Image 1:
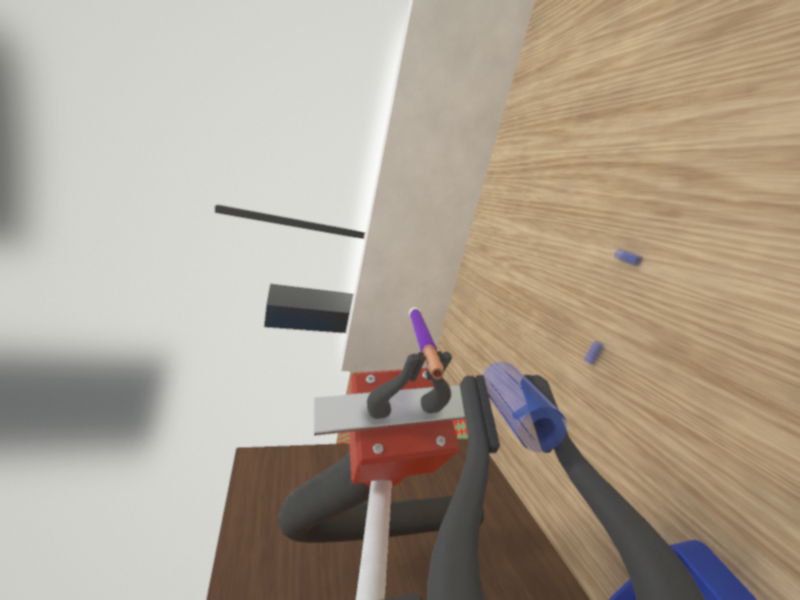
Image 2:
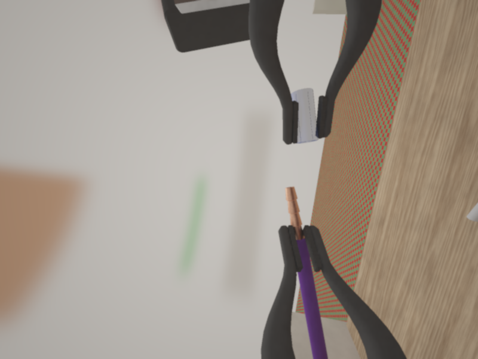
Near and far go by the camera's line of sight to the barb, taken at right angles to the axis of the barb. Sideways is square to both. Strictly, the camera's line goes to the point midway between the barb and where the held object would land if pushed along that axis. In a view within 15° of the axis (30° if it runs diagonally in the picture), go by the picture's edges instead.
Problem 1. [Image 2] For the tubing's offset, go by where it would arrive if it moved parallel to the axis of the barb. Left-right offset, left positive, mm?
-11.9 mm
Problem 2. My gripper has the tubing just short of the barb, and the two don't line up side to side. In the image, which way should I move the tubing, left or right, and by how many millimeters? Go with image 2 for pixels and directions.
Left, 11.9 mm
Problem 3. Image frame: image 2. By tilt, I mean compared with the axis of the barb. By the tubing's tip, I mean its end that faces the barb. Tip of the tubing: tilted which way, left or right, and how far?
4° to the left
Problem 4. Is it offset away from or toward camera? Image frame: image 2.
Away
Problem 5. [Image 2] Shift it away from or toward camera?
Toward
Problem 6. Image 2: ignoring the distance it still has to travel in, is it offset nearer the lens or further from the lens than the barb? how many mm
further from the lens, 11.3 mm
